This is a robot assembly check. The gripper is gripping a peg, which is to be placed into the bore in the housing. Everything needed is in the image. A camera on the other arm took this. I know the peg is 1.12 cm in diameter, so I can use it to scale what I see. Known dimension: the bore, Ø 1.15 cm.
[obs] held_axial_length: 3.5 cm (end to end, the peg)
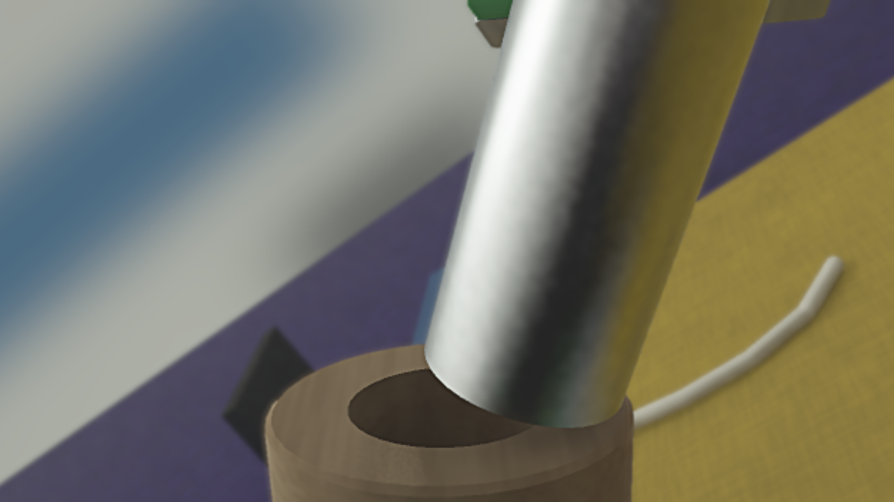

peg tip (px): (524, 369)
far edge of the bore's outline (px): (449, 366)
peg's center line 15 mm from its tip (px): (606, 104)
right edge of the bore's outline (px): (549, 401)
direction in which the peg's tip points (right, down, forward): [-0.22, 0.83, 0.51]
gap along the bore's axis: 2.7 mm
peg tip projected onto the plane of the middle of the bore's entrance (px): (524, 414)
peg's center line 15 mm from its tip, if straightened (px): (521, 87)
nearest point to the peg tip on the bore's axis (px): (446, 360)
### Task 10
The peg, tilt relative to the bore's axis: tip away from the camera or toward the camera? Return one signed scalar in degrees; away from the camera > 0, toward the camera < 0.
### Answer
+7
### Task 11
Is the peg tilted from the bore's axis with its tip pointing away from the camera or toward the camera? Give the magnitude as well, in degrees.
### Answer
away, 7°
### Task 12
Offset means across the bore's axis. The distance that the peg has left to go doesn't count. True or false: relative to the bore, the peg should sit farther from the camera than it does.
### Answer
True
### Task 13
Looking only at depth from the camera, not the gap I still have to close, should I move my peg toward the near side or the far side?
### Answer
Toward the far side.
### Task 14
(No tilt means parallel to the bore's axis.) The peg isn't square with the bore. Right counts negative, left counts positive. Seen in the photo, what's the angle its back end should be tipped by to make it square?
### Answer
15°
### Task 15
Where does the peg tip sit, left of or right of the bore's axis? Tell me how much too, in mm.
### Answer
right, 4.3 mm
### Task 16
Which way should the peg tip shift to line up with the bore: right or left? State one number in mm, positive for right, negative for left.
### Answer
-4.3
